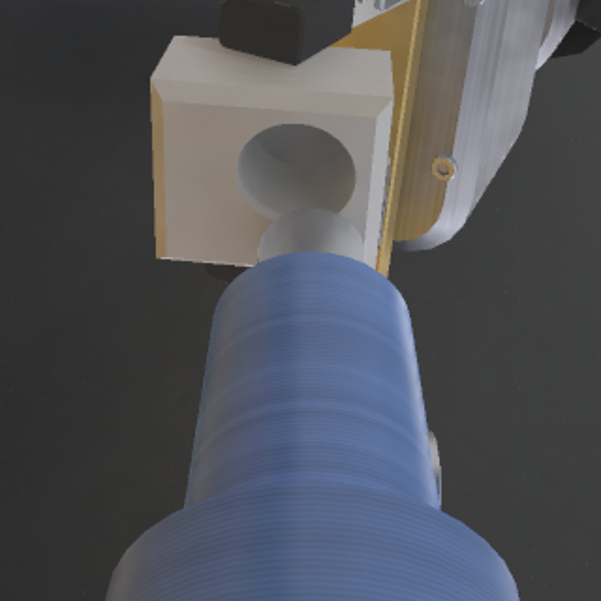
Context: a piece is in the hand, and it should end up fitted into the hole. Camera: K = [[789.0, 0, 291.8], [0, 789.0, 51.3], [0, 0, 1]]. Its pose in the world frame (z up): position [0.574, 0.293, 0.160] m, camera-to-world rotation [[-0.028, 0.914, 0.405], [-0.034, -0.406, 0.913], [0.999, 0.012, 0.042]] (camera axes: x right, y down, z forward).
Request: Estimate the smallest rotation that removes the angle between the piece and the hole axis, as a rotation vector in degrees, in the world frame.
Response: [3, 0, -1]

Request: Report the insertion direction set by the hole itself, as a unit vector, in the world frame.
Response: [0.00, 0.99, 0.11]

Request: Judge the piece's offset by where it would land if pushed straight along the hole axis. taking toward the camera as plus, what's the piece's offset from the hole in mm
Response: -10.5 mm

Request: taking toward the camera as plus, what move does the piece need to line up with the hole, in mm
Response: +10.5 mm

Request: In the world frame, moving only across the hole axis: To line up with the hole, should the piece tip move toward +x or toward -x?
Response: -x

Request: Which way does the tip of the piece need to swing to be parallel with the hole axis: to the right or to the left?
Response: Right

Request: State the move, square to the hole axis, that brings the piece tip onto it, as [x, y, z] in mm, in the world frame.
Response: [-10.7, 0.3, -2.4]

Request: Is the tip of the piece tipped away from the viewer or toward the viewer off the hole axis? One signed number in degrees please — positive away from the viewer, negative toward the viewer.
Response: -0.7

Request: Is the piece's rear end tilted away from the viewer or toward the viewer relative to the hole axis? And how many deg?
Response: Away, 0.7°

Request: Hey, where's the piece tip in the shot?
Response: [311, 249]

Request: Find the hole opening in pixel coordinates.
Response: [295, 176]

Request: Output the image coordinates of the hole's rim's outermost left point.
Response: [236, 169]

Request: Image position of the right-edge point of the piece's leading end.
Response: [361, 253]

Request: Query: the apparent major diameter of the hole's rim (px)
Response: 120 px

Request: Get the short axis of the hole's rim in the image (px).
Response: 101 px

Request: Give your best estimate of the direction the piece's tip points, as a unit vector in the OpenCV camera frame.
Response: [0.02, -0.42, 0.91]

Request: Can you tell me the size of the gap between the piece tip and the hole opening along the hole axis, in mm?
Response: 0.6 mm

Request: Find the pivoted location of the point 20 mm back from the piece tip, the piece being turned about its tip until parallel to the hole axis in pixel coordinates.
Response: [300, 366]

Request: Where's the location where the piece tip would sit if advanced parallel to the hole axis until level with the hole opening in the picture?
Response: [311, 246]

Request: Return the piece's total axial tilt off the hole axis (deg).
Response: 3.6°
